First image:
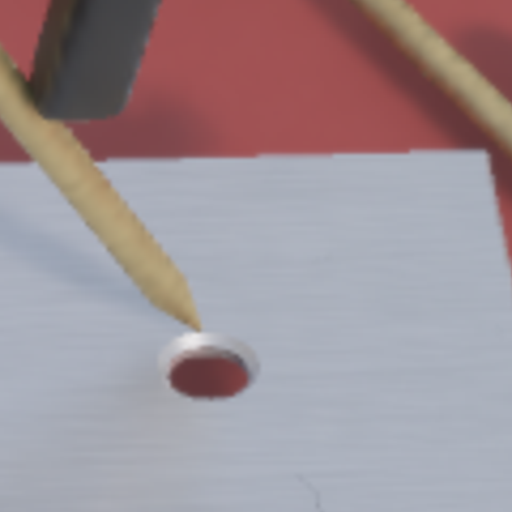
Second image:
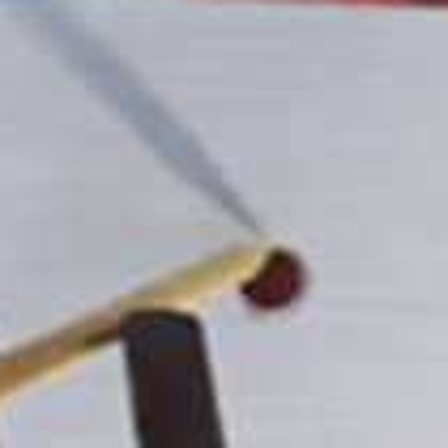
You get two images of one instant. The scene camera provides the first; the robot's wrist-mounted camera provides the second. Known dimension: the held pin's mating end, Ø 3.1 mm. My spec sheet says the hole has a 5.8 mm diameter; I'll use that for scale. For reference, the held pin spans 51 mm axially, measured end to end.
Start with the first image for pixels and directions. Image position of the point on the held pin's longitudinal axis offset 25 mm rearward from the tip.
(18, 104)
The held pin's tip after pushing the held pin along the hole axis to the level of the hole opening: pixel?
(199, 335)
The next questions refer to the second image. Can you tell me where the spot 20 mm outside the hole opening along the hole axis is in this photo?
(285, 354)
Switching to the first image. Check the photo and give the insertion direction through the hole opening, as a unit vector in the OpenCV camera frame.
[-0.03, 0.73, 0.68]
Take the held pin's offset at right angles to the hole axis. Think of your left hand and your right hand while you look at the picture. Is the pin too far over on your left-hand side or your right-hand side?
It's too far over on the left-hand side.
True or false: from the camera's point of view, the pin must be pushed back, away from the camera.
False
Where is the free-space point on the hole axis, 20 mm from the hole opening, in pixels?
(219, 139)
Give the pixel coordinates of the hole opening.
(208, 365)
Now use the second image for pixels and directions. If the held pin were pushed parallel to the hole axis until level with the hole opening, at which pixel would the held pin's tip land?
(269, 244)
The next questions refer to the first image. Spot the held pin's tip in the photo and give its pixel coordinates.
(199, 330)
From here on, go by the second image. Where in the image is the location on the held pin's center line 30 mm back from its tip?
(70, 344)
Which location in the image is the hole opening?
(270, 281)
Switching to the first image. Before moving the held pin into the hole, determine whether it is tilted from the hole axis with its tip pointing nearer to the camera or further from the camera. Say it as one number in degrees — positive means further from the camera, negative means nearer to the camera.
7
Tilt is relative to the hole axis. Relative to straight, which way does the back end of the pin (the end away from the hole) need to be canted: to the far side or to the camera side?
Far side
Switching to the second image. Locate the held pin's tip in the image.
(269, 246)
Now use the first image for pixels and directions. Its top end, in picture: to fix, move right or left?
right
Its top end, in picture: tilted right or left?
left
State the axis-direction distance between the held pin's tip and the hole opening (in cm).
0.05 cm
